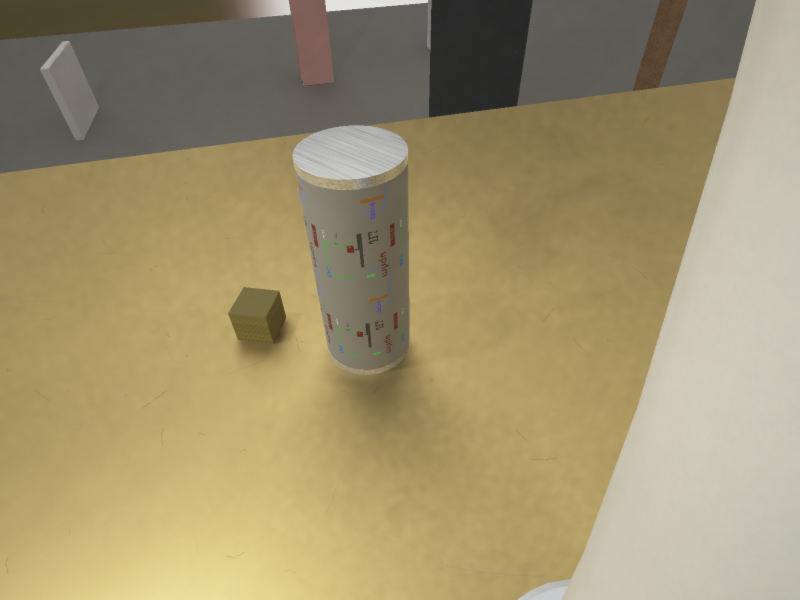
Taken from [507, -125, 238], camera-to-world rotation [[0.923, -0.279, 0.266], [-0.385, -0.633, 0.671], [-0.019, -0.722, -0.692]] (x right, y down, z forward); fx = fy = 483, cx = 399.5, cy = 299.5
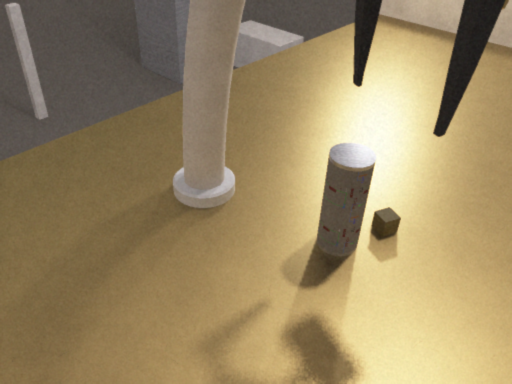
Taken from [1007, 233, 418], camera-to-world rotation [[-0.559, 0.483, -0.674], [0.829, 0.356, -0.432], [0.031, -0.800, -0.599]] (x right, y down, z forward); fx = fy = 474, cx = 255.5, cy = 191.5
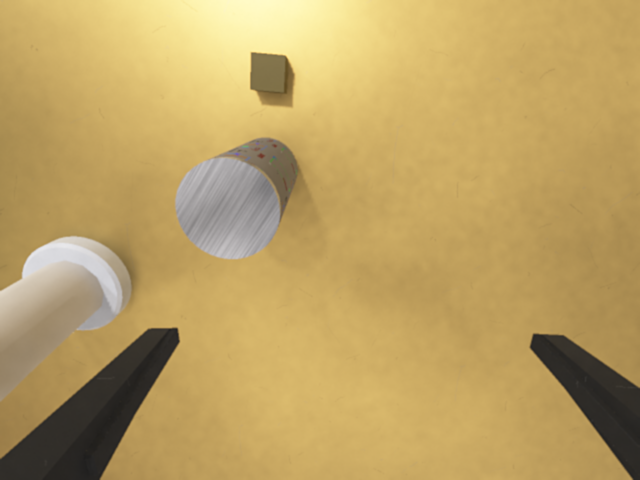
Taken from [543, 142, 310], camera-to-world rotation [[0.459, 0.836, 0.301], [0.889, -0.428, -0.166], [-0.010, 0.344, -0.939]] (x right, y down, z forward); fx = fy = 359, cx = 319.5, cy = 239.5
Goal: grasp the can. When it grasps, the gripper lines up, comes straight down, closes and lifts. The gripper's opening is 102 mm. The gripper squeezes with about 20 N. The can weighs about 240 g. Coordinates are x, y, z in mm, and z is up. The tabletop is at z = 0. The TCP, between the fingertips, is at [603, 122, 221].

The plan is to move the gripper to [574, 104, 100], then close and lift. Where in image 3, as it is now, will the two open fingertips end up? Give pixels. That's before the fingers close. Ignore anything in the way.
[204, 188] and [376, 190]

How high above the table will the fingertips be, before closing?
100 mm

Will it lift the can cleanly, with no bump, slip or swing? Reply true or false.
false
